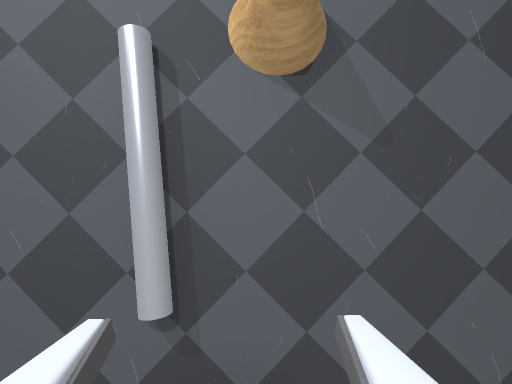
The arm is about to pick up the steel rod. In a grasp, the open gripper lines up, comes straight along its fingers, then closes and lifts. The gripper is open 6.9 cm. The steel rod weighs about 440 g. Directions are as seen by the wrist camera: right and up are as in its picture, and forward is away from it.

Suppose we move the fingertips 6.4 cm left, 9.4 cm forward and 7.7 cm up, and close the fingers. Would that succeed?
Yes

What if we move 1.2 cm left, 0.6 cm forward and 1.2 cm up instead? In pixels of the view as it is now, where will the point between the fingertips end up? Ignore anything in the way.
(191, 282)

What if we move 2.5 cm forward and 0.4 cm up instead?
(232, 286)

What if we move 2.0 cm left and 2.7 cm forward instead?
(182, 295)

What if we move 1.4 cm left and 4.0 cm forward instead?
(203, 285)
